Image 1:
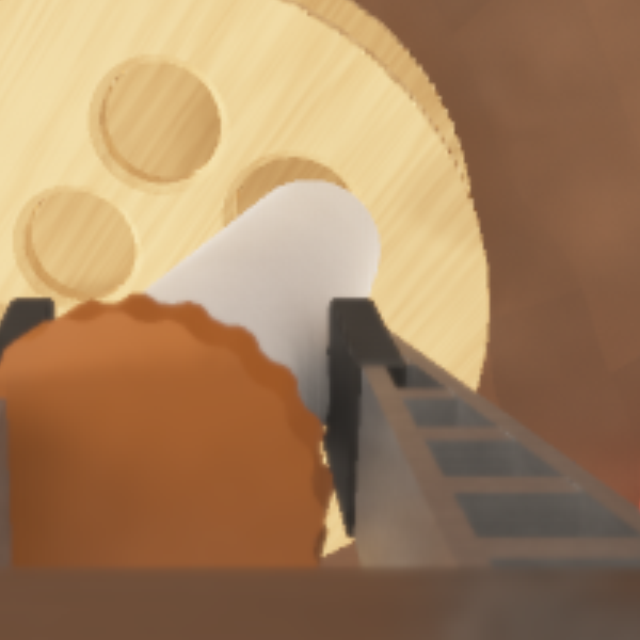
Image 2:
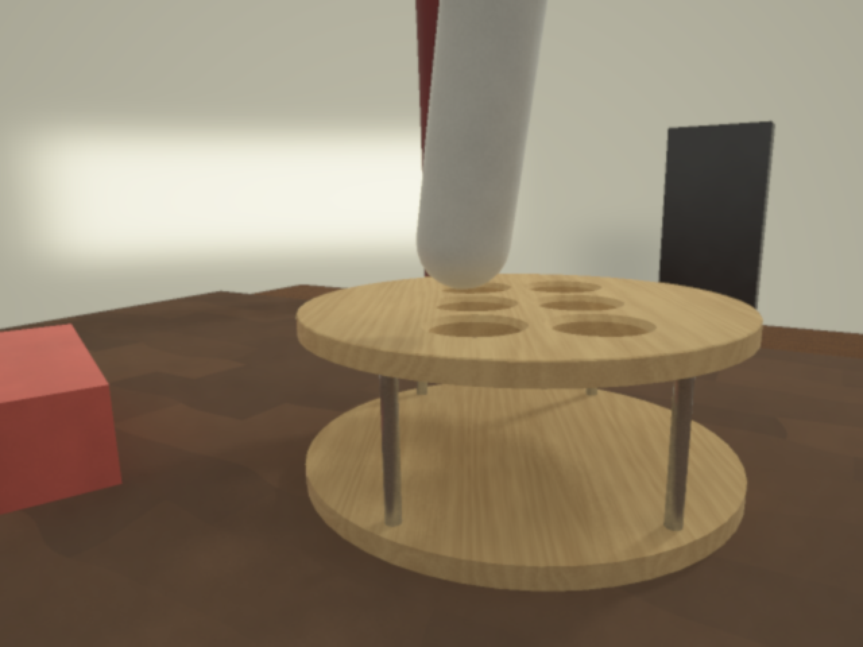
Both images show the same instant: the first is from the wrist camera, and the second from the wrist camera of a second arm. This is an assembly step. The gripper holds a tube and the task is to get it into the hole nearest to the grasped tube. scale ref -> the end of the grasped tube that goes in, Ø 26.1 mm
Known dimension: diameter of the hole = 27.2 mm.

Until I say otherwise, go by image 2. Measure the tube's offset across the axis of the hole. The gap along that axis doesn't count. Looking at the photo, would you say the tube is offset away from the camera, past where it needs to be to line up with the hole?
No

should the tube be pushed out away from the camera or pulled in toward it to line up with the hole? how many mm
pushed out away from the camera, 4.6 mm

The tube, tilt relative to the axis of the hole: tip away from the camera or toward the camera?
away

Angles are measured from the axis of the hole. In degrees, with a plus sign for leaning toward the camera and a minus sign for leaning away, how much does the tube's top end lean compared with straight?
+5°

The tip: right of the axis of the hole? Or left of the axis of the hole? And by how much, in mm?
left, 4.7 mm

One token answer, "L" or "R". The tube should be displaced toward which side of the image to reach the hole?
R

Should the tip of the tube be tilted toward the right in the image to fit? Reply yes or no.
yes

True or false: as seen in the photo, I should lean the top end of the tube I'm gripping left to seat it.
True
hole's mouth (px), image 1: (293, 220)
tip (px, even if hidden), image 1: (319, 235)
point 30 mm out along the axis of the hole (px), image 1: (275, 272)
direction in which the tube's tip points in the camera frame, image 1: [0.26, -0.14, 0.95]
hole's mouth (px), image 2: (474, 324)
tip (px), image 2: (457, 286)
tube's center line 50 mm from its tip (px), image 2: (481, 97)
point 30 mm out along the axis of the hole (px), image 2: (474, 220)
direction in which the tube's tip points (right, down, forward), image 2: [-0.11, 0.95, 0.31]
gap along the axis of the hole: 11.9 mm
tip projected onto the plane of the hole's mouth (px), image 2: (457, 328)
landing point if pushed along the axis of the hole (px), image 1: (324, 216)

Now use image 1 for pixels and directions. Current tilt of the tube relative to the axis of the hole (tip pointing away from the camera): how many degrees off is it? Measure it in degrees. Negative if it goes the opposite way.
8

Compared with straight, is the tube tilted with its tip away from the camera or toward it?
It's tilted with its tip away from the camera.
